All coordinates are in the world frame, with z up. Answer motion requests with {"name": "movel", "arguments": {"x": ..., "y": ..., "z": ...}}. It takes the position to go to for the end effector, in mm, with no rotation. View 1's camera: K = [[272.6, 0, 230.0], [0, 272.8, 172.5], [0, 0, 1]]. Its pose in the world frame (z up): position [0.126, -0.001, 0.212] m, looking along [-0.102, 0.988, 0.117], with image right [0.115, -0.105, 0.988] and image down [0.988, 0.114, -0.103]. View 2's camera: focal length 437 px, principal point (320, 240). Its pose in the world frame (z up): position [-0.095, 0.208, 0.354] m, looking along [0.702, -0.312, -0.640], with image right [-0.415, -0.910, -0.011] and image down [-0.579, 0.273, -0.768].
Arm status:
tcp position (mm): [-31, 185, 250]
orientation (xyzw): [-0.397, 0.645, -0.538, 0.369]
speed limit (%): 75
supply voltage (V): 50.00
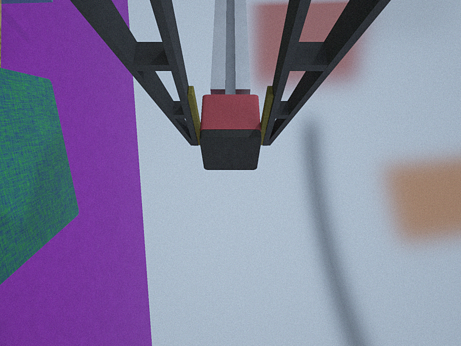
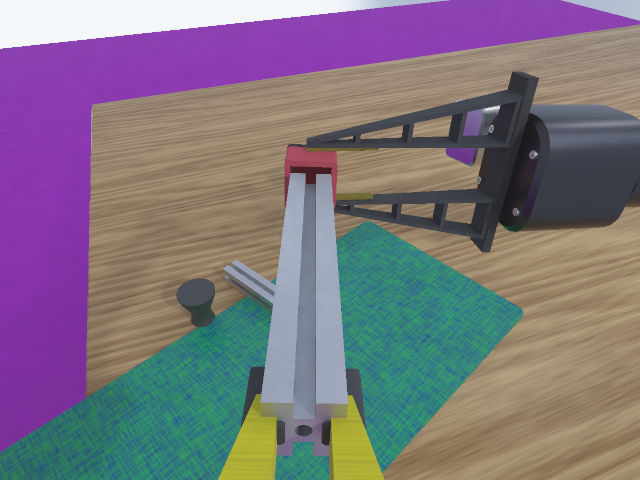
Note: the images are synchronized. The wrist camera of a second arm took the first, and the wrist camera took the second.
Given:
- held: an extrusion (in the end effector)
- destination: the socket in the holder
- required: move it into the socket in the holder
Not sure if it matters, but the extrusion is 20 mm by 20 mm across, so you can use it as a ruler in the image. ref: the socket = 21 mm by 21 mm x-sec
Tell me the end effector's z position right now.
250
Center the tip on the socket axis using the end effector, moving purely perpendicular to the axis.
{"name": "movel", "arguments": {"x": -31, "y": 185, "z": 250}}
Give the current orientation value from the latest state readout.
[-0.397, 0.645, -0.538, 0.369]
